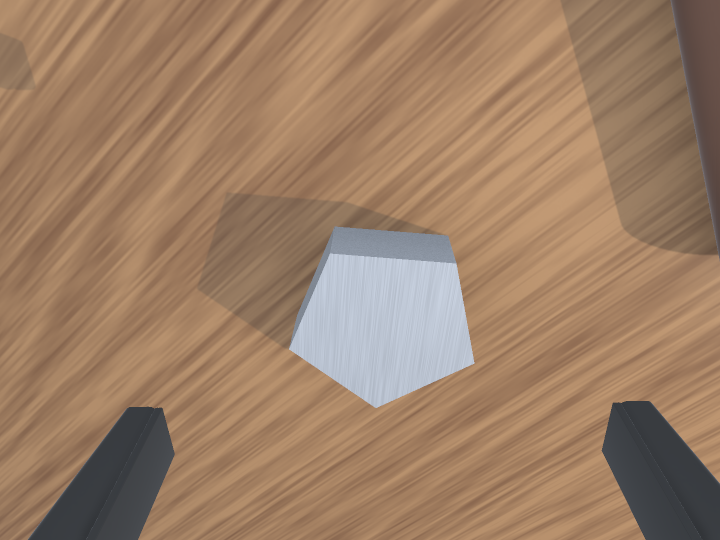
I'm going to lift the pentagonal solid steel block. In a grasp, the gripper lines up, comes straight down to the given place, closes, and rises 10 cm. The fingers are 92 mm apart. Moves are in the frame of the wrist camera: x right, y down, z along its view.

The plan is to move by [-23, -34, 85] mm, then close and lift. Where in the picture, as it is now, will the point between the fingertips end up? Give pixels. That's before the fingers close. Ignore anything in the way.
[312, 267]

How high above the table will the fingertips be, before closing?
5 mm

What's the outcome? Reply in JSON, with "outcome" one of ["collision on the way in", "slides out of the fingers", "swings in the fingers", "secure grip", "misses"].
{"outcome": "collision on the way in"}
